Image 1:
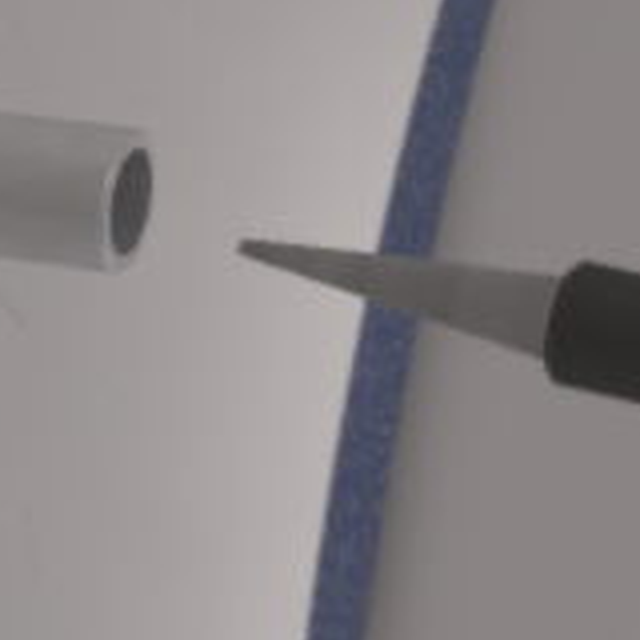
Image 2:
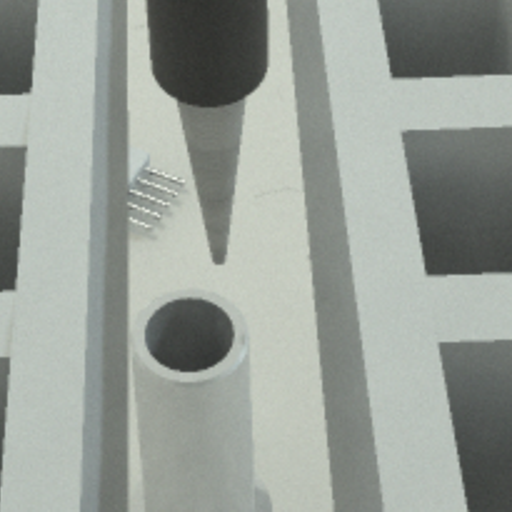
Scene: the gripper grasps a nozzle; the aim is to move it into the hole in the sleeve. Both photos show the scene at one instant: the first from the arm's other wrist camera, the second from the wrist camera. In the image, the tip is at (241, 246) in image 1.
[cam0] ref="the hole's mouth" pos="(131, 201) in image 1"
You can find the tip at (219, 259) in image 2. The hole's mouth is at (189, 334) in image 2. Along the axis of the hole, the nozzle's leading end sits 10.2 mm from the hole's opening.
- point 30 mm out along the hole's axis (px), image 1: (459, 249)
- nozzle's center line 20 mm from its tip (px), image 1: (452, 294)
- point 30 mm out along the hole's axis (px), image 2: (176, 121)
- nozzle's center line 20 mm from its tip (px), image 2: (213, 134)
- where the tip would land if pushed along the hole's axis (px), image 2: (222, 326)
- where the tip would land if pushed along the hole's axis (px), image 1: (136, 231)
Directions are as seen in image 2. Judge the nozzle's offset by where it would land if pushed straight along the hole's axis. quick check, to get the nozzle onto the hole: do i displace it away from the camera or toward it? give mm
toward the camera, 0.8 mm
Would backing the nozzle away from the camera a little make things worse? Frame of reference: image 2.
Yes
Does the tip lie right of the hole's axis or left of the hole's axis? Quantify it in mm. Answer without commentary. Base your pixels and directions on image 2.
3.4 mm right
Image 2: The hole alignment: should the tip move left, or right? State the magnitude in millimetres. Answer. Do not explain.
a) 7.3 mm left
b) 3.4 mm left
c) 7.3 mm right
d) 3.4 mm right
b
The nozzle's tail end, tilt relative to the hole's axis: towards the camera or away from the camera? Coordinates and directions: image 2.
towards
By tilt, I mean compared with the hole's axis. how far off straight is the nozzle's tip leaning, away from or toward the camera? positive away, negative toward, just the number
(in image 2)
+8°
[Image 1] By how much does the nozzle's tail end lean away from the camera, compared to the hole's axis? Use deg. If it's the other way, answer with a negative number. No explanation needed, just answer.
-6
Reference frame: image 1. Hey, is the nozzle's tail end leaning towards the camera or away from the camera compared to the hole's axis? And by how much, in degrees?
6° towards
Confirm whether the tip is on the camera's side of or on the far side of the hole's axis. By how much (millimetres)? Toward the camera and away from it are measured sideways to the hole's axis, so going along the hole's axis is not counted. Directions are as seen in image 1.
2.5 mm to the far side
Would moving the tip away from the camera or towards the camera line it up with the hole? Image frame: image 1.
towards
